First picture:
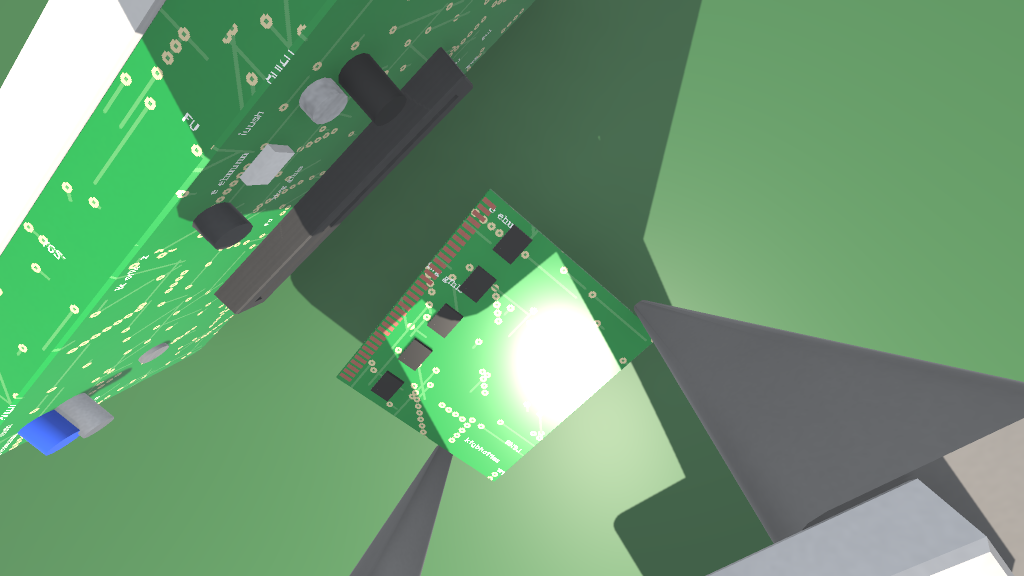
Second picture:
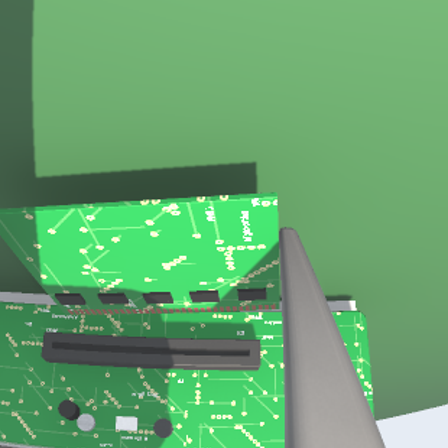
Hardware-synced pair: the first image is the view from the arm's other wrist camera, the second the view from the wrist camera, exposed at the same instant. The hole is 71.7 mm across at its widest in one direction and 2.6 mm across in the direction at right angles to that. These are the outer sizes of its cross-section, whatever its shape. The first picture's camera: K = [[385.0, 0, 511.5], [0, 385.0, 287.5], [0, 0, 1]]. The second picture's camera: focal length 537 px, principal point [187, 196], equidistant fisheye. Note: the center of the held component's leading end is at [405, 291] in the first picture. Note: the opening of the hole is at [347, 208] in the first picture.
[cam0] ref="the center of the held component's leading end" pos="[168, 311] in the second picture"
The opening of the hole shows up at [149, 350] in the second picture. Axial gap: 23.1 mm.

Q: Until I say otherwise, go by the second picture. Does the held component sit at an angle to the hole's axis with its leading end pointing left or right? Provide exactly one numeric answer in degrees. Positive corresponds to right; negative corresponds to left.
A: +7

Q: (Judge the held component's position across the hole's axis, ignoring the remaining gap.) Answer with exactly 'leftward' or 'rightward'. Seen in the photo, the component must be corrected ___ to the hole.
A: leftward

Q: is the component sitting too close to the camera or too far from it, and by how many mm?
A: too far from the camera, 5.2 mm

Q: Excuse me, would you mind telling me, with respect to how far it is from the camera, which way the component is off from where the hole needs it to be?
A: Too far from the camera

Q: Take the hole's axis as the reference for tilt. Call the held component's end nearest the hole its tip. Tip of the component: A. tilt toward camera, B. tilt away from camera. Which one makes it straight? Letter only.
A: B

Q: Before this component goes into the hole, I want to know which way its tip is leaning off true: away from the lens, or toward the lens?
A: Toward the lens

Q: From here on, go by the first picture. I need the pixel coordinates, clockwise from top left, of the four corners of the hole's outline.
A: [454, 96], [456, 98], [263, 297], [255, 300]

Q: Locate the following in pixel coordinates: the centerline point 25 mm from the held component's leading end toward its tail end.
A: [478, 345]

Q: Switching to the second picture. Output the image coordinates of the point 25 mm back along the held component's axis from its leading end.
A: [152, 275]

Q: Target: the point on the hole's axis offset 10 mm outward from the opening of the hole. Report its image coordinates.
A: [147, 343]

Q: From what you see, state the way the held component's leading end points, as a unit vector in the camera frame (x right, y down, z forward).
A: [0.15, 0.58, 0.80]

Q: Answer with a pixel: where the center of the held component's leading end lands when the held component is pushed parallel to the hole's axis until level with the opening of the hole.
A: [171, 331]

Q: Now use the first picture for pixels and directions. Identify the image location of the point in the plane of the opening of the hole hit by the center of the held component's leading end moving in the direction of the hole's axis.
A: [342, 225]

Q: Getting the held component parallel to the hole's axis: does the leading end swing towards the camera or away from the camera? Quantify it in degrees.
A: 1° away

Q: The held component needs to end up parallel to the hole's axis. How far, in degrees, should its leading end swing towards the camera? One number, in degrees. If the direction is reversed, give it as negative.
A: -1
